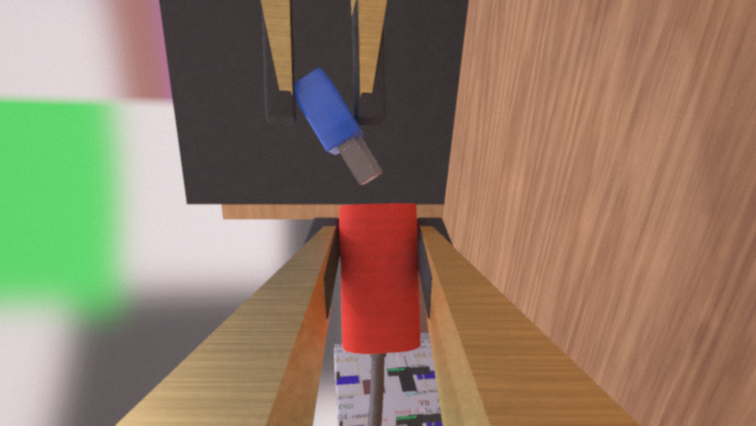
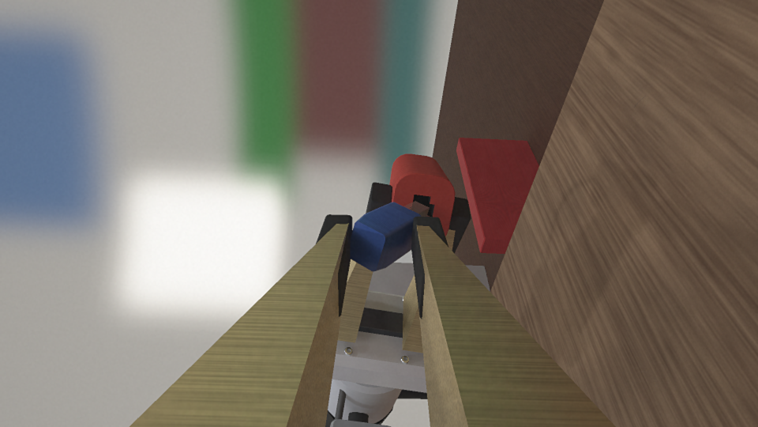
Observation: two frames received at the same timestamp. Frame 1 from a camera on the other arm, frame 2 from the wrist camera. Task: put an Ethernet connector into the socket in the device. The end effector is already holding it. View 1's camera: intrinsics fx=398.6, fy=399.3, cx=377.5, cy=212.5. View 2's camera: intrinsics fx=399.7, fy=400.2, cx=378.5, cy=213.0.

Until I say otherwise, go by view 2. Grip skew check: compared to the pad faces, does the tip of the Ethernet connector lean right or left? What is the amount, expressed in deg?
right, 29°
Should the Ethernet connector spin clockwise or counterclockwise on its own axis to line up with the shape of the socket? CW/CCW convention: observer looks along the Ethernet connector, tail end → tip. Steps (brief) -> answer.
Across its tip, its midline runs from [409, 212] to [427, 221]
Matched to the socket, that would run from [408, 213] to [428, 219]
So it's rolled about 9° clockwise
Answer: counterclockwise
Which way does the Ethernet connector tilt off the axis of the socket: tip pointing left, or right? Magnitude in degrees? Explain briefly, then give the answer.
Tip at [418, 216]
30 mm back along its center line: [381, 237]
If it were straight, that would be at [425, 246]
The difference has a component of 40.9 px left
At about 2.93 px/mm, that's 40.9 / 2.93 = 14.0 mm
Its tail end leans asin(14.0 / 30) = 28° that way, so its tip points right
Answer: right, 28°
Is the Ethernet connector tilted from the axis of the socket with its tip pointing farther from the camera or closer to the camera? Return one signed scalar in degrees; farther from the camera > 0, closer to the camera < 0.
12
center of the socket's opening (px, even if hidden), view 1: [374, 206]
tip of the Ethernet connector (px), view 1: [369, 180]
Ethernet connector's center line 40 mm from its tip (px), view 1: [310, 83]
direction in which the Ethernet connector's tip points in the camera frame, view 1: [0.52, 0.85, 0.02]
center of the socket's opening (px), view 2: [420, 209]
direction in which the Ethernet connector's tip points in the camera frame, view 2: [0.50, -0.23, 0.83]
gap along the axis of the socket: 9.5 mm
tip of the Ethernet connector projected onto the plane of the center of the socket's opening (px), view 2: [416, 209]
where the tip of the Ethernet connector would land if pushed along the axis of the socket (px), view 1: [369, 206]
